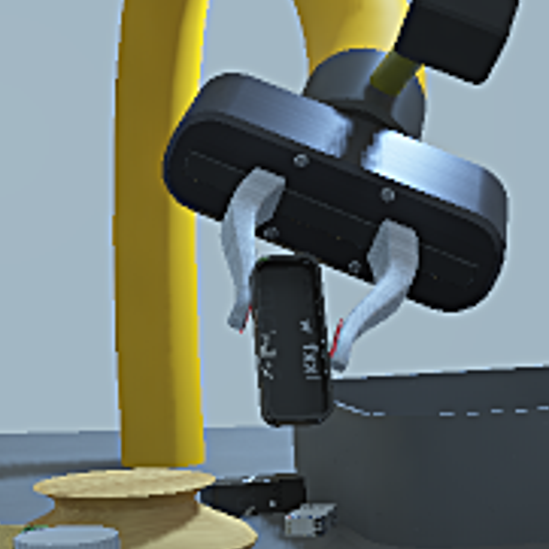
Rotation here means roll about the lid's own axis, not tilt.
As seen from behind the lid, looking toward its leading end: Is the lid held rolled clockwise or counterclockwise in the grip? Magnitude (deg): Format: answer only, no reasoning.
clockwise, 27 degrees
